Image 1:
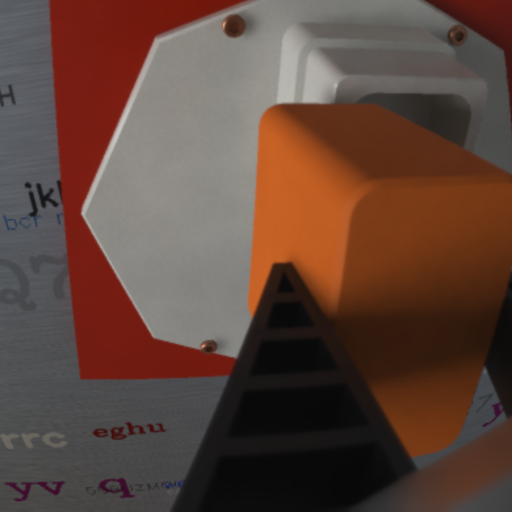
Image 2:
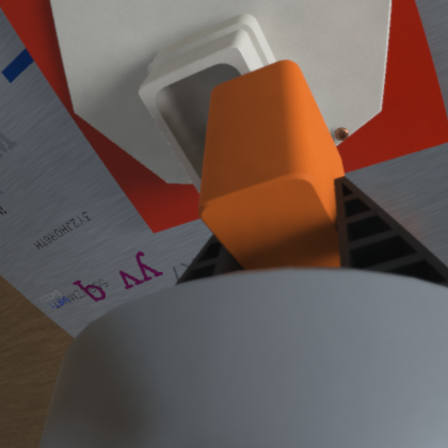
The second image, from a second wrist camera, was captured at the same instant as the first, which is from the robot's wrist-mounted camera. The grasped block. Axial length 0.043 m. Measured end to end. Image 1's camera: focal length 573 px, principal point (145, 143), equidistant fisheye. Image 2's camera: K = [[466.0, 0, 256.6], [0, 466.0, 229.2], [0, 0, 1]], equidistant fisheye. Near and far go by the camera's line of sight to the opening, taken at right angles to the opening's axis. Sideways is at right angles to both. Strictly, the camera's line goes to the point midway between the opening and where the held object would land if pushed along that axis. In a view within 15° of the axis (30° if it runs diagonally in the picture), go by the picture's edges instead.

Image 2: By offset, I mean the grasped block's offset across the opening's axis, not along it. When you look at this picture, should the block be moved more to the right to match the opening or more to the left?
left

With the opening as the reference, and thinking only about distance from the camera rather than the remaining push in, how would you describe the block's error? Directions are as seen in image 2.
Closer to the camera than the target

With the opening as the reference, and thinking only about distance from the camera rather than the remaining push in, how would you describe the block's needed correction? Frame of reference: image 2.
Further from the camera

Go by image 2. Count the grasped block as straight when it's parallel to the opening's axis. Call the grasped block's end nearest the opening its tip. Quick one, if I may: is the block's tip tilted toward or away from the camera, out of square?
Toward

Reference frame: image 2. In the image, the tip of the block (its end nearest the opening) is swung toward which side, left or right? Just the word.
left
